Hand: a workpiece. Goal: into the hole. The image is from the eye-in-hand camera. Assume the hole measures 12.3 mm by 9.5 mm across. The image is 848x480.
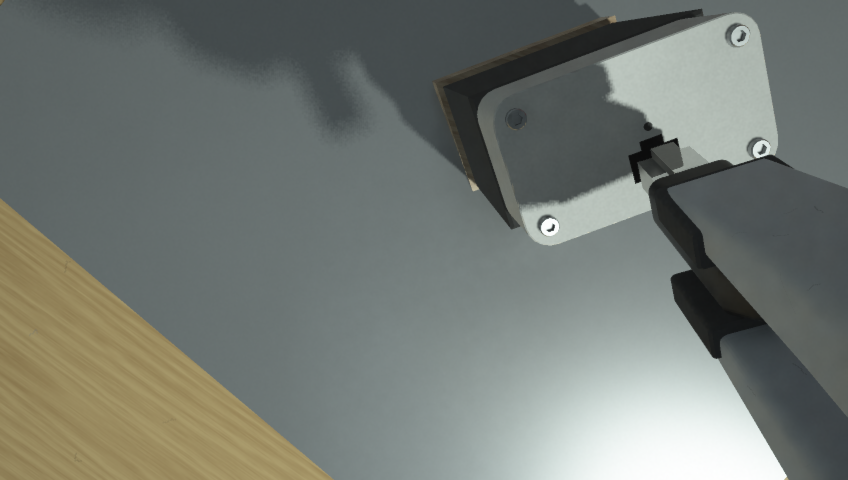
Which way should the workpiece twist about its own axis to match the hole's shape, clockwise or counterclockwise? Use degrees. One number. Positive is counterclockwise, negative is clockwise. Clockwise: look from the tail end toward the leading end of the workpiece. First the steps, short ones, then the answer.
Across its leading end, its midline runs from (639, 174) to (690, 158)
Matched to the hole, that would run from (639, 174) to (690, 158)
So it's rolled about 0°
Answer: 0
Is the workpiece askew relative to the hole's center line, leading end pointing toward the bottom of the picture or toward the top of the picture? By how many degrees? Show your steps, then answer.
Leading end at (665, 166)
10 mm back along its center line: (681, 183)
If it were straight, that would be at (686, 175)
The difference has a component of 9.8 px toward the bottom of the picture
At about 4.88 px/mm, that's 9.8 / 4.88 = 2.0 mm
Its tail end leans asin(2.0 / 10) = 12° that way, so its leading end points toward the top of the picture
Answer: Up, 12°
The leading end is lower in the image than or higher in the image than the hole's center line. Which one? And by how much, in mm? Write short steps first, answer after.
Leading end at (665, 166), hole at (656, 160)
Gap along the axis ≈ 6.6 mm
Pushed straight in, it lands at (652, 162)
Its miss has a component of 2.5 px toward the bottom of the picture
Scale that way ≈ 4.35 px/mm
Offset = 2.5 / 4.35 = 0.6 mm
Answer: Lower, 0.6 mm
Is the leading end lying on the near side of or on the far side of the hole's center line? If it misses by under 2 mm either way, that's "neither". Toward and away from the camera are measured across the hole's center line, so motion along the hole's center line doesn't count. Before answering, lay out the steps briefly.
Leading end at (665, 166), hole at (656, 160)
Gap along the axis ≈ 6.6 mm
Pushed straight in, it lands at (652, 162)
Its miss has a component of 3.0 px to the near side
Scale that way ≈ 3.93 px/mm
Offset = 3.0 / 3.93 = 0.8 mm
Answer: neither
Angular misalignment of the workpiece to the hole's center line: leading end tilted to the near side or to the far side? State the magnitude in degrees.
0°
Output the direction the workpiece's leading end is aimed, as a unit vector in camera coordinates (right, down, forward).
[0.00, -0.46, 0.89]
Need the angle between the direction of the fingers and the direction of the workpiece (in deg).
0°
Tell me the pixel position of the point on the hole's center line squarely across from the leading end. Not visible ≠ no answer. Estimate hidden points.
(669, 165)
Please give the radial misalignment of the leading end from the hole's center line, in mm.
0.9 mm
